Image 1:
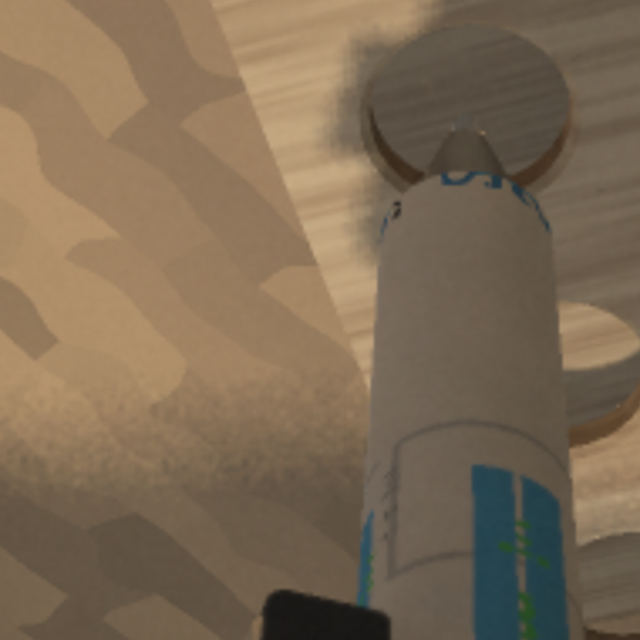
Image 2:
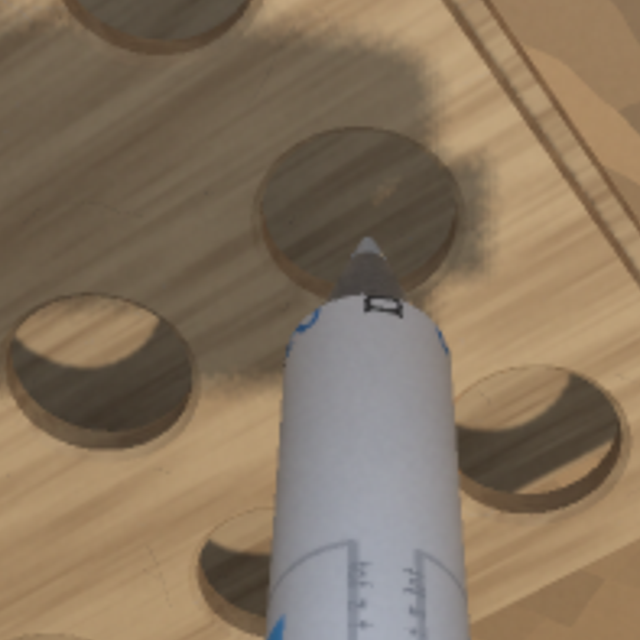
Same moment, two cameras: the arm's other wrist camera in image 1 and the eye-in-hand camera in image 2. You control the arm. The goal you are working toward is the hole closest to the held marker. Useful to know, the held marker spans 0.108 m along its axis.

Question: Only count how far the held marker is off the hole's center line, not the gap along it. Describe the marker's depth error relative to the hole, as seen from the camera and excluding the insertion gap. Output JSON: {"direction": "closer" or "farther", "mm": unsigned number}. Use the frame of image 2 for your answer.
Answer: {"direction": "farther", "mm": 1.1}
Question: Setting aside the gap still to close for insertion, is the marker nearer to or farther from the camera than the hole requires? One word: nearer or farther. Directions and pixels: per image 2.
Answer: farther
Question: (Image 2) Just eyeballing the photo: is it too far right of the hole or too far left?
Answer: It's too far right.
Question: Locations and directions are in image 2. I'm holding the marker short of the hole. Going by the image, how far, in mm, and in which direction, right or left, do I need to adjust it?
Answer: 1.1 mm, left
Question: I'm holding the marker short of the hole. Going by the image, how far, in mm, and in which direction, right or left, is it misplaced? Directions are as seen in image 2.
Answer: 1.1 mm, right
